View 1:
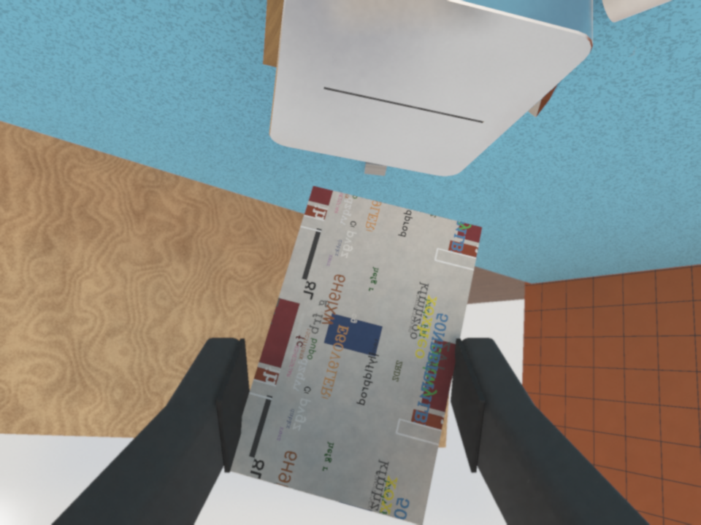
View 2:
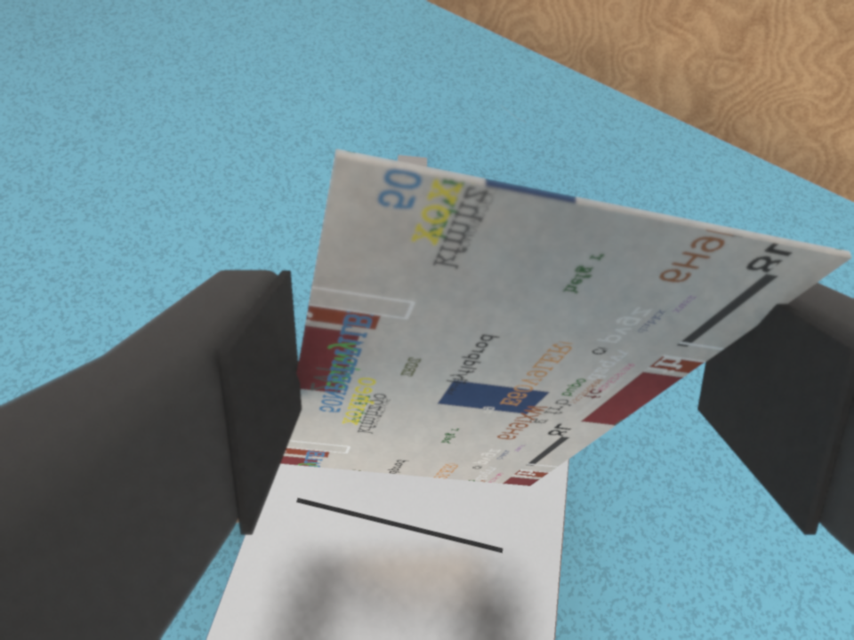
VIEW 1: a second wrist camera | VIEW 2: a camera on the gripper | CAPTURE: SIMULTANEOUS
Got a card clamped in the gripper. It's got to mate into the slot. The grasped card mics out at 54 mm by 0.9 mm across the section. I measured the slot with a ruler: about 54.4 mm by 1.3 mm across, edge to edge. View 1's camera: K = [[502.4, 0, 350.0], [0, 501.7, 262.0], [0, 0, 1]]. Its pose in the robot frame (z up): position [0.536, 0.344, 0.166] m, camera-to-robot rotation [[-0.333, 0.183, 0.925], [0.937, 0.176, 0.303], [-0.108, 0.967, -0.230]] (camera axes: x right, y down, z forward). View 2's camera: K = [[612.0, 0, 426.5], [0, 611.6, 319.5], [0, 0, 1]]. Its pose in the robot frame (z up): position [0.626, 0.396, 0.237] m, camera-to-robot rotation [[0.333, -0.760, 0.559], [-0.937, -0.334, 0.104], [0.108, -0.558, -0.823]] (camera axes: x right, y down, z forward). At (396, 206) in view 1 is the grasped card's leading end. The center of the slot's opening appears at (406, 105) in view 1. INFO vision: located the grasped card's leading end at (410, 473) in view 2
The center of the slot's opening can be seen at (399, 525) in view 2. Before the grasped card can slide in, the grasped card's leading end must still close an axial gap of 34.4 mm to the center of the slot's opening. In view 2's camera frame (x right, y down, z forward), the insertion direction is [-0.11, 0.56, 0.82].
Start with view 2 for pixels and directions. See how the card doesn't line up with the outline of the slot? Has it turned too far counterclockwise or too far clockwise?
counterclockwise

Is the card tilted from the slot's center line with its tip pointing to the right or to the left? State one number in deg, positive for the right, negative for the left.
-9

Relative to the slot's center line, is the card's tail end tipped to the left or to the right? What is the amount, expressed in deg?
right, 9 deg

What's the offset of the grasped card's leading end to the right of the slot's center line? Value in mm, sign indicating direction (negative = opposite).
-0.3

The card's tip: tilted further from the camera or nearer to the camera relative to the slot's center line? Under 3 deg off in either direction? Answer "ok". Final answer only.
ok

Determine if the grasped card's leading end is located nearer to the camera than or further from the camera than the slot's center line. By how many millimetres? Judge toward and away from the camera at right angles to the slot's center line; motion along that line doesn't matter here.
further, 1.1 mm

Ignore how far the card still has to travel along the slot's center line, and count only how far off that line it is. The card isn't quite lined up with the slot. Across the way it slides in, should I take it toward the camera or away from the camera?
toward
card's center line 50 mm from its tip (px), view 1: (356, 364)
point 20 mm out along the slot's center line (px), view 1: (400, 162)
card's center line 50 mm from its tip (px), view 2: (490, 371)
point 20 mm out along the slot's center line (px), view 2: (405, 500)
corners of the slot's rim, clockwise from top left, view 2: (301, 498), (499, 547), (498, 552), (299, 503)
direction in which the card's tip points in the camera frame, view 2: [-0.25, 0.50, 0.83]
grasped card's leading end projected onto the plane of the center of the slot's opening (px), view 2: (399, 520)
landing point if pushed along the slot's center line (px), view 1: (405, 107)
